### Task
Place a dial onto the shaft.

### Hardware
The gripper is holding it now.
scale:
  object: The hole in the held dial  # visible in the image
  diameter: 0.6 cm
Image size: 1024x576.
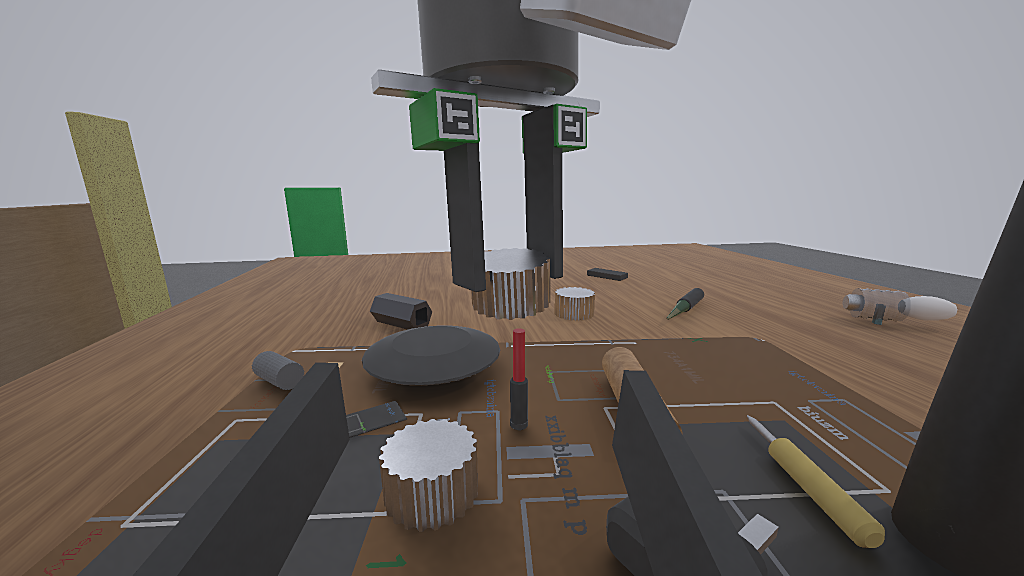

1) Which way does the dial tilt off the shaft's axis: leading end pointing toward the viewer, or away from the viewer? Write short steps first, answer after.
If it were straight, the dial would be seen about 73° from end-on
It's seen about 66° from end-on
Its back end leans 73 - 66 = 7° toward the viewer, so its leading end points away from the viewer
So: away
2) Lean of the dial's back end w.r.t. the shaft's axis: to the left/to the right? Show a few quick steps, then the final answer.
Leading end at (511, 302)
20 mm back along its center line: (509, 261)
If it were straight, that would be at (511, 259)
The difference has a component of 1.9 px to the left
At about 2.25 px/mm, that's 1.9 / 2.25 = 0.8 mm
Its back end leans asin(0.8 / 20) = 2° that way, so its leading end points to the right
So: left
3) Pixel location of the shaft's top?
(519, 330)
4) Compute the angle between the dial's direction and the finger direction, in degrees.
9°
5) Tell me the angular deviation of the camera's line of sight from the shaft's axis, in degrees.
69°
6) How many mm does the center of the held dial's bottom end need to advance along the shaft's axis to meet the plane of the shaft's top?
13.2 mm
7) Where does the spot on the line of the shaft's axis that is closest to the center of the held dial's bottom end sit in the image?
(519, 303)
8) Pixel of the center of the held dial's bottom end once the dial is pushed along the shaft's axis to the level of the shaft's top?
(511, 329)
